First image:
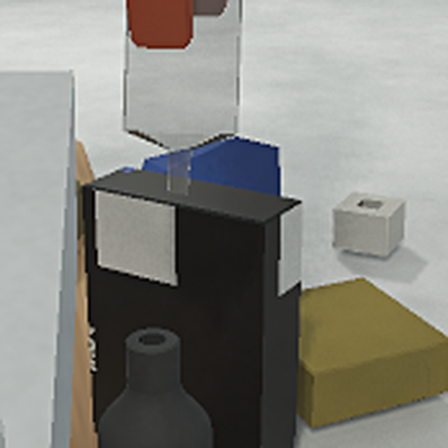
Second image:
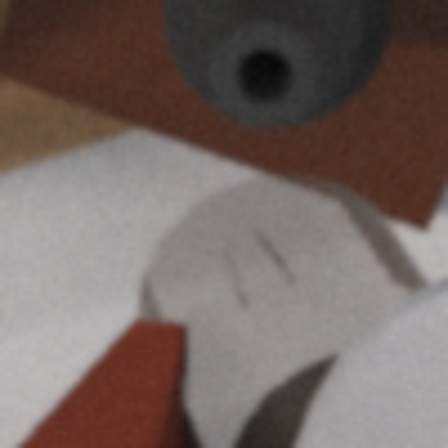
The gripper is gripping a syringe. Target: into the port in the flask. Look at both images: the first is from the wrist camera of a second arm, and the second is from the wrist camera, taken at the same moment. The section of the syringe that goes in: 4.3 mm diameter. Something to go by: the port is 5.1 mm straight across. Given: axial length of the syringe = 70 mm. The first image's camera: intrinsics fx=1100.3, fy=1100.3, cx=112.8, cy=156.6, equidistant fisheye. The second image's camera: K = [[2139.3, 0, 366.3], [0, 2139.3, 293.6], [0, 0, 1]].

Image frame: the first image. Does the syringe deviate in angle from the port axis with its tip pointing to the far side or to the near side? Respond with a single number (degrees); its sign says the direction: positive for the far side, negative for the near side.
-15
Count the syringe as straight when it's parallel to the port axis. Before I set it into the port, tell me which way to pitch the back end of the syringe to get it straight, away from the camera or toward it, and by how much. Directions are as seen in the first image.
Toward the camera by 15°
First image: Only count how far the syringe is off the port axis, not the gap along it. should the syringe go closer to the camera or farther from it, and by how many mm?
farther from the camera, 0.8 mm
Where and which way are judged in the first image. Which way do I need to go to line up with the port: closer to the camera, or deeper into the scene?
Deeper into the scene.
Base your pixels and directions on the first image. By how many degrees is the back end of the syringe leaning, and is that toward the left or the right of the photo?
3°, toward the right.
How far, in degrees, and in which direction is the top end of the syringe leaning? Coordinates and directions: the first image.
3° to the right
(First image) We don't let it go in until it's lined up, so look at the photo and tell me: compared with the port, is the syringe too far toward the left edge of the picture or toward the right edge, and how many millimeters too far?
Toward the right edge, 5.1 mm
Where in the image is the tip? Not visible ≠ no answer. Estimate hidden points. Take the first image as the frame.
(177, 195)
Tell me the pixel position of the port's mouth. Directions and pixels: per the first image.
(152, 339)
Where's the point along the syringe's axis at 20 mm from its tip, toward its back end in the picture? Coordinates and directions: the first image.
(181, 81)
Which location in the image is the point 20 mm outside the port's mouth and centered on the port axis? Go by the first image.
(149, 239)
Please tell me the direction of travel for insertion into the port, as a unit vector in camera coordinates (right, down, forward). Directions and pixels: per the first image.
[0.04, 0.96, 0.29]
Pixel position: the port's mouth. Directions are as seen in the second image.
(264, 76)
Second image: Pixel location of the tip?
(245, 249)
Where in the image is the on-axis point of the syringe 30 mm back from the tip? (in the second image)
(336, 420)
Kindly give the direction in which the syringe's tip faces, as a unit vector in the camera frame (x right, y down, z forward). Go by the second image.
[-0.25, -0.39, 0.89]
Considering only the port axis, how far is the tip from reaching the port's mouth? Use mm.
28.5 mm
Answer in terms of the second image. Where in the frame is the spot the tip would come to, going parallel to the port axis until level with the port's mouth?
(266, 132)
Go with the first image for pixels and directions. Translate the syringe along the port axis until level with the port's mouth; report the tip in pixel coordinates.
(180, 340)
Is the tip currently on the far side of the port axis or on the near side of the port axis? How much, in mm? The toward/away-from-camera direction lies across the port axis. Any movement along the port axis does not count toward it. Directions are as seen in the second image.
far side, 5.1 mm
